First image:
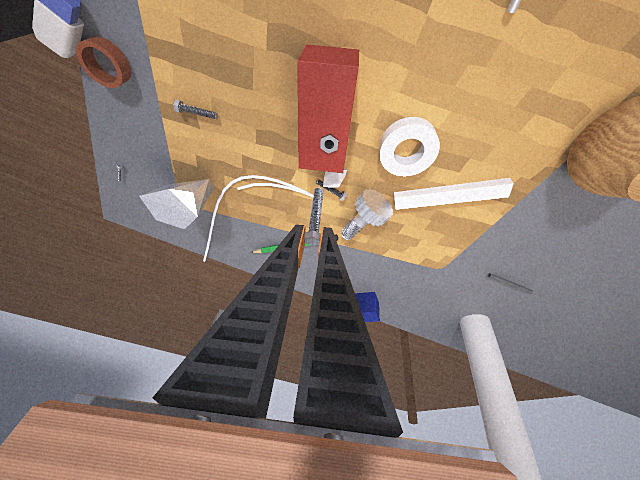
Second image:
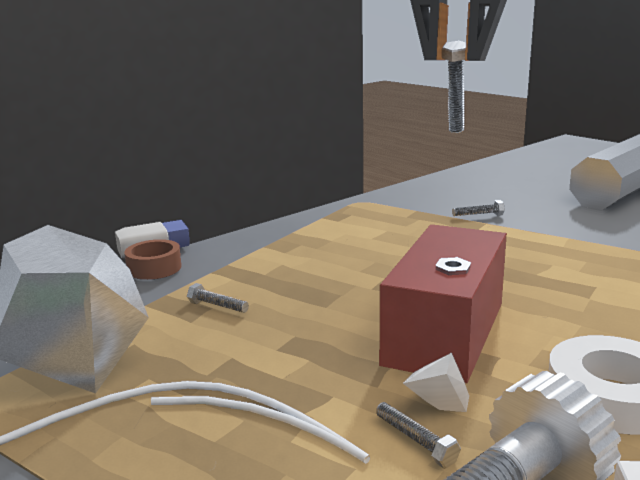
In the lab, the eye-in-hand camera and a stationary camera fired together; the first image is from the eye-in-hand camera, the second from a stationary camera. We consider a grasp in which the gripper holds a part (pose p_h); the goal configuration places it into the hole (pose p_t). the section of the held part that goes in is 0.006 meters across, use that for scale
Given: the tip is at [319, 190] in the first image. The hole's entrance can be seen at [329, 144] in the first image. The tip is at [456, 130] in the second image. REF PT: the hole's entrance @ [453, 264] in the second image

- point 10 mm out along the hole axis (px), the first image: [328, 151]
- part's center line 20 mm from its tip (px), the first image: [315, 218]
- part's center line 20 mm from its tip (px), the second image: [455, 83]
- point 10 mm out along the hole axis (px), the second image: [454, 242]
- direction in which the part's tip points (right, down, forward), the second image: [0.13, 0.81, 0.58]
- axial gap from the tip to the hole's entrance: 57.7 mm
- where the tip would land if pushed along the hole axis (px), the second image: [450, 262]
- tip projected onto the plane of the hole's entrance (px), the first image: [327, 142]
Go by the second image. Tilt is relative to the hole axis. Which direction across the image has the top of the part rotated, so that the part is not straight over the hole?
Left
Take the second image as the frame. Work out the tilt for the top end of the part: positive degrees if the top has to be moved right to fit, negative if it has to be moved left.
+3°
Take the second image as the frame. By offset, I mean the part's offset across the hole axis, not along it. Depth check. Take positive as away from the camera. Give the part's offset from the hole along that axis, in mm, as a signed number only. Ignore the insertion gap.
+1.6
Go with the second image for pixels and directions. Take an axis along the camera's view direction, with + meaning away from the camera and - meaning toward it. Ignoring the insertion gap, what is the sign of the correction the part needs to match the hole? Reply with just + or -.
-
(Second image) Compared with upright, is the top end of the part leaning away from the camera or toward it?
toward
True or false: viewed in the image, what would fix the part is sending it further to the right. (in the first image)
True
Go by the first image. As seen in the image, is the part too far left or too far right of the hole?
Too far left
